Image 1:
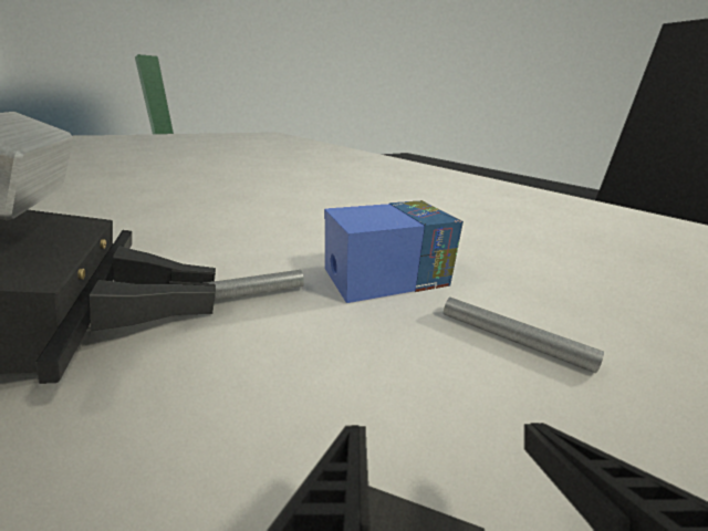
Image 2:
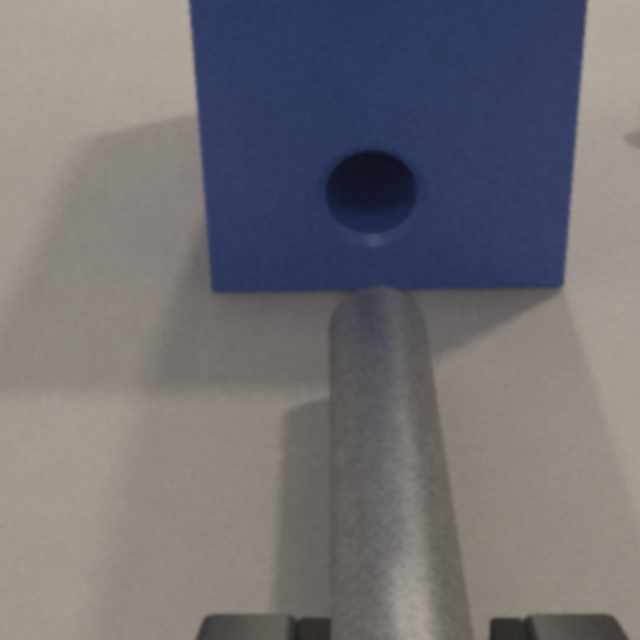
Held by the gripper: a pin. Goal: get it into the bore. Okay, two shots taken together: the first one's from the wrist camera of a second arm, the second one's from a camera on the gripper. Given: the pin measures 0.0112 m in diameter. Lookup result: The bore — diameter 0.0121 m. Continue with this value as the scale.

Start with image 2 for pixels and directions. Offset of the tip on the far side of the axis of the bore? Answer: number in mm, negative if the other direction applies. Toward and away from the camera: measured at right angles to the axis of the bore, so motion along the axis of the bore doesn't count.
6.7
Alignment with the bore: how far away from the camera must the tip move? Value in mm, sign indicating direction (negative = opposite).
-6.7
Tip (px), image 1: (301, 277)
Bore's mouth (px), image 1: (333, 264)
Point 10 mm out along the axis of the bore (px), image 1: (318, 266)
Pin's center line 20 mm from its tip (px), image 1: (270, 282)
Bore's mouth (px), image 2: (371, 197)
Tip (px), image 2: (377, 328)
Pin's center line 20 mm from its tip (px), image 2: (385, 436)
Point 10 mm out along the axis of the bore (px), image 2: (373, 232)
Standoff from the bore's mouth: 21.4 mm
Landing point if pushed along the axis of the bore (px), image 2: (372, 242)
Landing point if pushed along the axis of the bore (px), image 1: (333, 273)
